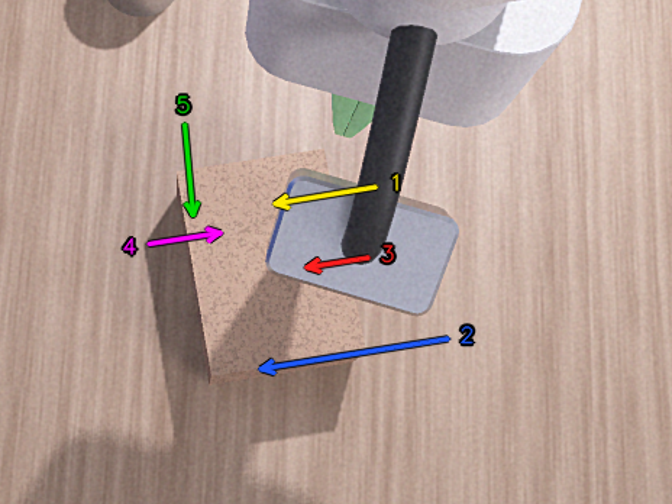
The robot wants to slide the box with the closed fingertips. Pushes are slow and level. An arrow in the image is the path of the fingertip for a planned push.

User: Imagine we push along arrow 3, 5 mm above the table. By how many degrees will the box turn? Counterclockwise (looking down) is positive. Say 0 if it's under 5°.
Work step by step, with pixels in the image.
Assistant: The push goes from [368, 257] to [307, 267].
In the image, it goes mostly left.
The center of mass is at [265, 268]. Projected to the push's height, it's at [263, 274].
The push's line passes through the center of mass.
Pushing left, through the center of mass, slides it with almost no turn.
Answer: 0
